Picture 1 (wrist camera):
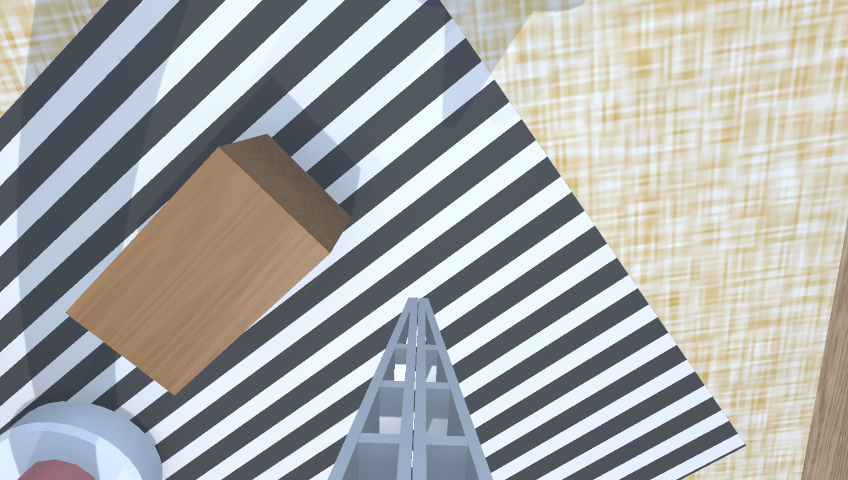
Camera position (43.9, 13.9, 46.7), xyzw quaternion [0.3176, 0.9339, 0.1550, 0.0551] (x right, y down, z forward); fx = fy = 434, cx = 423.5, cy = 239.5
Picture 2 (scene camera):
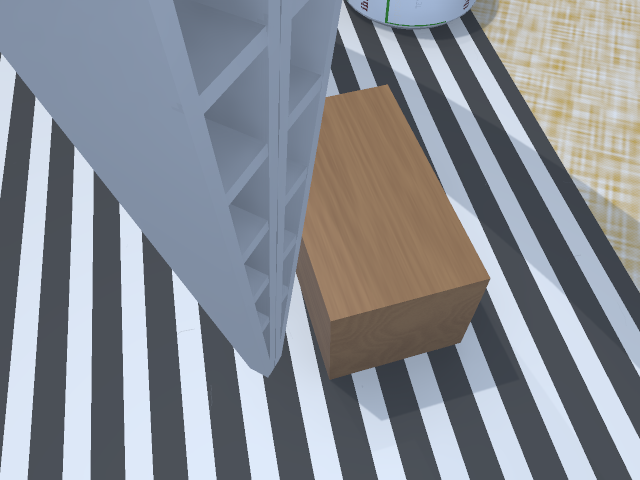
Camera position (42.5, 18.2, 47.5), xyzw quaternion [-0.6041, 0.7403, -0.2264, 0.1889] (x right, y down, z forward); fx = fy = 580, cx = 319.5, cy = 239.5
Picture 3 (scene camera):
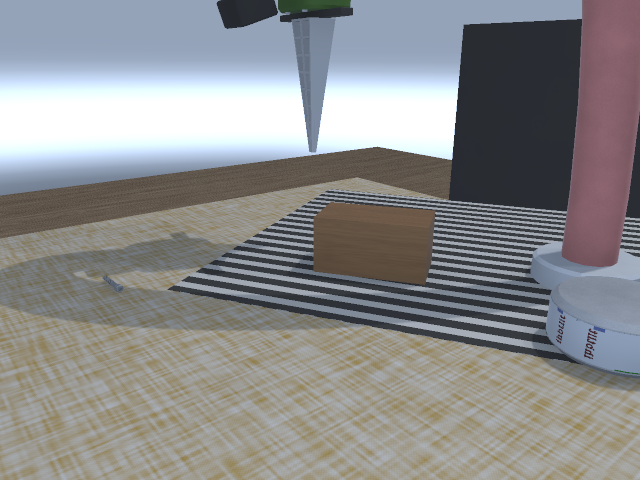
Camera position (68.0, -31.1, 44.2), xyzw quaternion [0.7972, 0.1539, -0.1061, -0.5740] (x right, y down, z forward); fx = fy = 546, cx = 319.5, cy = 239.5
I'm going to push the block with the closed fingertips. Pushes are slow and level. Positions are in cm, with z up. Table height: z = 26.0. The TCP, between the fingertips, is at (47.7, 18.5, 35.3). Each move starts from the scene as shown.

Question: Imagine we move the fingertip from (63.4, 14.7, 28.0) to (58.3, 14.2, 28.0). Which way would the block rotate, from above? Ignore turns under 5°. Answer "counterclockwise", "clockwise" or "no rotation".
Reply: no rotation

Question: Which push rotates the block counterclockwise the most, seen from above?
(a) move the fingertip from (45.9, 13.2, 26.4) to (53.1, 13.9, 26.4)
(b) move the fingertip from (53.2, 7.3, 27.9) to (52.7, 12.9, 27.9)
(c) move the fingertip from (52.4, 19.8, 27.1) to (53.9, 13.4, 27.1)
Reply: (c)

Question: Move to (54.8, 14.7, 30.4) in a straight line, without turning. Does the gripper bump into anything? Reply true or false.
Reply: true

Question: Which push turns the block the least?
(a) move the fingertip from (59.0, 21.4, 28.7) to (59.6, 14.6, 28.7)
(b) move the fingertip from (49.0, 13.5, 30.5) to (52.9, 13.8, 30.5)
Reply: (b)

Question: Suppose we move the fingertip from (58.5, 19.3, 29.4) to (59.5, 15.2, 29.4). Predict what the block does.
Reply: It slides, and turns clockwise by about 20° (seen from above).

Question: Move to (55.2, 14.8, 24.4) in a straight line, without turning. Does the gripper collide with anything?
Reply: Yes
